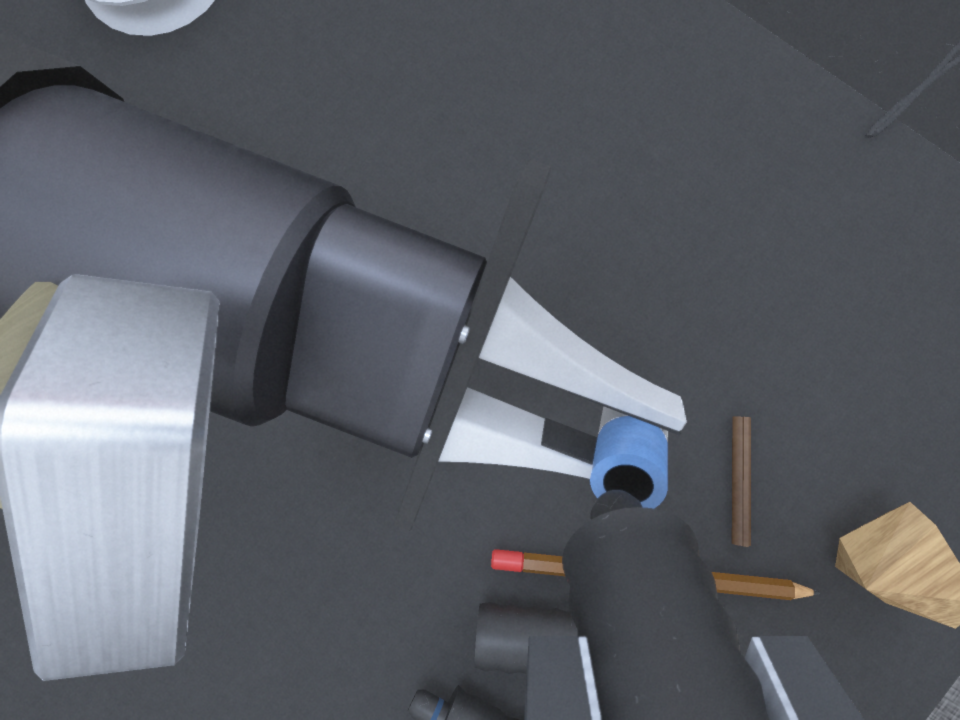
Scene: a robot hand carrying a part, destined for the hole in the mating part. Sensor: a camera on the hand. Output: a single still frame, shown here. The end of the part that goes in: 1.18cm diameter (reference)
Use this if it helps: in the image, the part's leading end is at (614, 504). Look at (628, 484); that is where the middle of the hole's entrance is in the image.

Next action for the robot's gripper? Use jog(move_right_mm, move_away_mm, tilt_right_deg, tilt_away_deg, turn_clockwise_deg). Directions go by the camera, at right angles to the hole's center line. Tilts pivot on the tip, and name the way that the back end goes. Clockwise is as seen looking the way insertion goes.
jog(2.7, 1.1, -16, -1, 0)
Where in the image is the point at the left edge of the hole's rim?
(602, 480)
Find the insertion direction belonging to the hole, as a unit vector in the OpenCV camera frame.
[0.28, -0.46, 0.84]
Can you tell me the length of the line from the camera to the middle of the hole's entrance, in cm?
14.5 cm
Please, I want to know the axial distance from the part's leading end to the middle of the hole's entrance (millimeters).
9
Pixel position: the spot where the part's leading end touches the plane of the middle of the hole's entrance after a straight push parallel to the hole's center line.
(617, 479)
